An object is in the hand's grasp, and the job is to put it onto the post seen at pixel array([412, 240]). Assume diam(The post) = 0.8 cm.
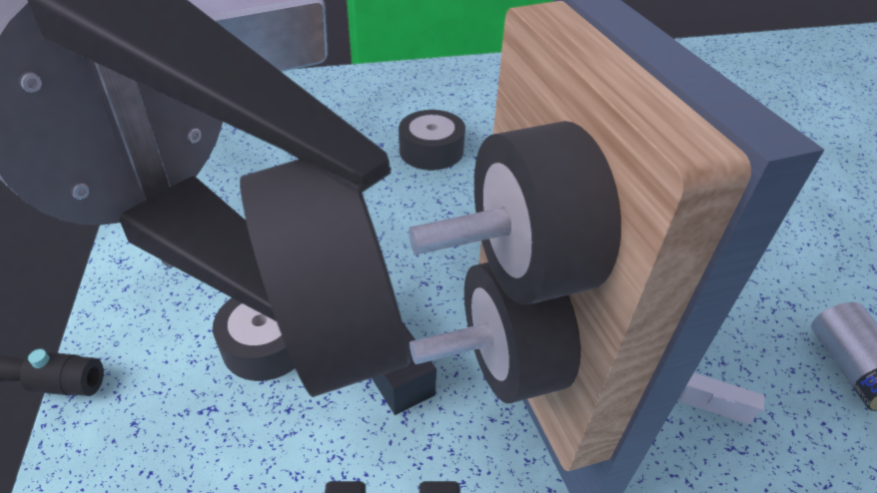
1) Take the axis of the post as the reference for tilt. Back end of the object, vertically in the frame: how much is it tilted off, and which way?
5°, down

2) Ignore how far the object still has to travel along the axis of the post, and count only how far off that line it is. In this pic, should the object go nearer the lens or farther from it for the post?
Farther

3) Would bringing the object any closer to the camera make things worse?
Yes

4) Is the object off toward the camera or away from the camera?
toward the camera

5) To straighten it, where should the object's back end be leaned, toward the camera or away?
It should be leaned toward the camera.

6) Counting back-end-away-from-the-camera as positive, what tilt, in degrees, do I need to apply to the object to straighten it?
-5 degrees

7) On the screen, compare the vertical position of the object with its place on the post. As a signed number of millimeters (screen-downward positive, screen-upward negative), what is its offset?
+2 mm

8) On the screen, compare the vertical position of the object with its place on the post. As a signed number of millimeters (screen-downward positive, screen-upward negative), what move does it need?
-2 mm
